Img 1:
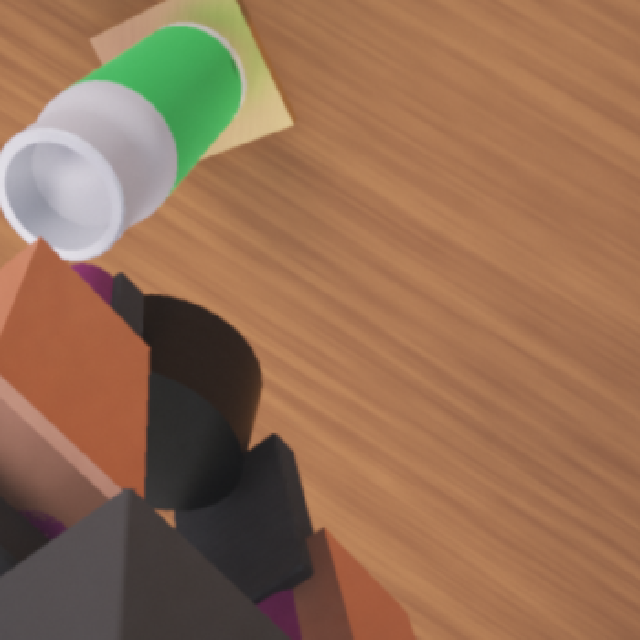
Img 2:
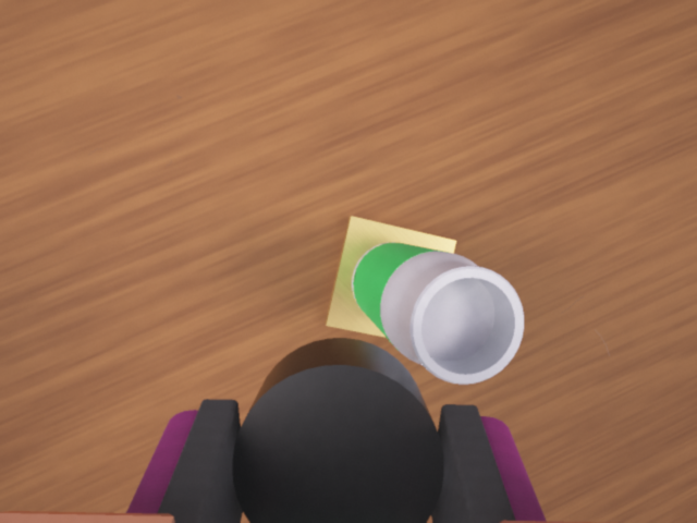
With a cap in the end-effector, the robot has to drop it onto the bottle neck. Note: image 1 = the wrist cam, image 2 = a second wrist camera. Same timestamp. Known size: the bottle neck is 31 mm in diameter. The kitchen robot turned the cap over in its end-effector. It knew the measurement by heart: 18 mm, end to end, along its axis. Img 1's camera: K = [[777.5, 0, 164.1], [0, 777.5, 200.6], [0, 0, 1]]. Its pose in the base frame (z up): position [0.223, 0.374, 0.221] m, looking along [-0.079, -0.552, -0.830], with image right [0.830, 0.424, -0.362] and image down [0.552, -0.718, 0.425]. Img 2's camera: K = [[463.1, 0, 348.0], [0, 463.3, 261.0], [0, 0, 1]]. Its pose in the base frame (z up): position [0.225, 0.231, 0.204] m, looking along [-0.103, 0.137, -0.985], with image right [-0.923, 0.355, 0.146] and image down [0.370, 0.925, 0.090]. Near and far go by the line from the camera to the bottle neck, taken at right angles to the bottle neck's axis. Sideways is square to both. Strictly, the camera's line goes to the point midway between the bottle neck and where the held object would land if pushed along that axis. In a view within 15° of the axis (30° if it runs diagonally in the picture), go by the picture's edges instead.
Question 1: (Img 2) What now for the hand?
Tilt the cap's tail end 7.9 degrees right, pivoting on its leading end. Shift the cap 36.5 mm right and 13.2 mm toward the top of the picture. Then push it straight on.
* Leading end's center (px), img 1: [170, 366]
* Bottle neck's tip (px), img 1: [56, 197]
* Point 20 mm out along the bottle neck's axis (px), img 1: [6, 242]
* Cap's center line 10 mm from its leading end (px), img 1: [154, 406]
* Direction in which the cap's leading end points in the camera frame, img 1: [0.28, -0.53, 0.80]
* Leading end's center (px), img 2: [339, 421]
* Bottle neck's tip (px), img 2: [469, 326]
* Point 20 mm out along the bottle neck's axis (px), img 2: [506, 347]
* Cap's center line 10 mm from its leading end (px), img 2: [339, 445]
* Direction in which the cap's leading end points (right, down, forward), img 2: [-0.01, -0.08, 1.00]
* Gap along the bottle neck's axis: 22.0 mm
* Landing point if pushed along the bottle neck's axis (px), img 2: [328, 383]
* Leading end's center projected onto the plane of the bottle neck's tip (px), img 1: [208, 303]
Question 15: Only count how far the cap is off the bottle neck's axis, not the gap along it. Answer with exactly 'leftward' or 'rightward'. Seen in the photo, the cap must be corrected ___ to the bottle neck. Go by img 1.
leftward
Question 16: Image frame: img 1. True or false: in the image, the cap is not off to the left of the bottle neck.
True
